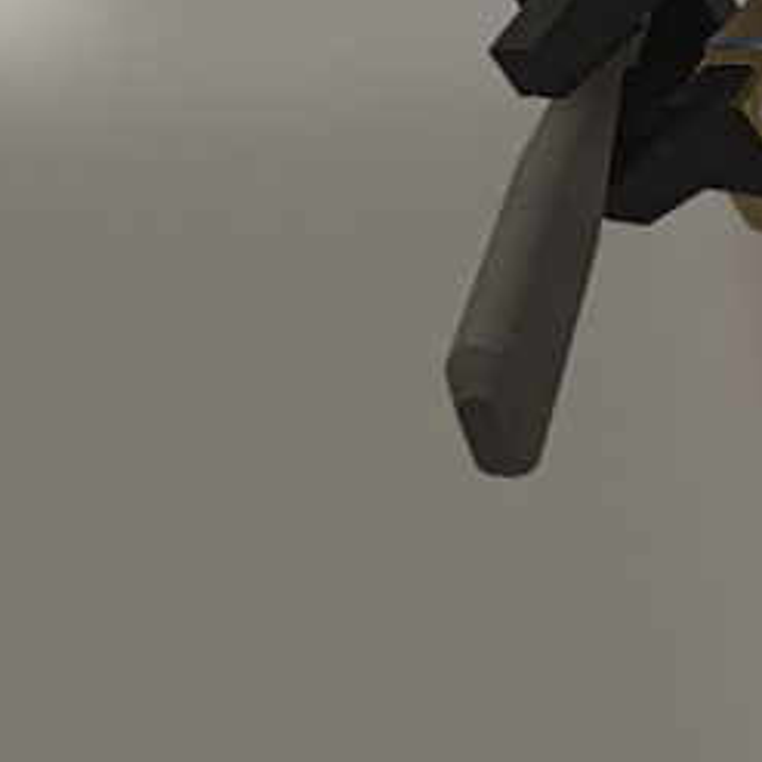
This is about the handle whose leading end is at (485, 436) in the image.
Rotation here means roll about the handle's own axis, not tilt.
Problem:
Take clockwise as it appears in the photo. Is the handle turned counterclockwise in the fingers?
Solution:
No
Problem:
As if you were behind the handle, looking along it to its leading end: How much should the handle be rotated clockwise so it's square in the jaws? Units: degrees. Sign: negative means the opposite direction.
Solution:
15.8
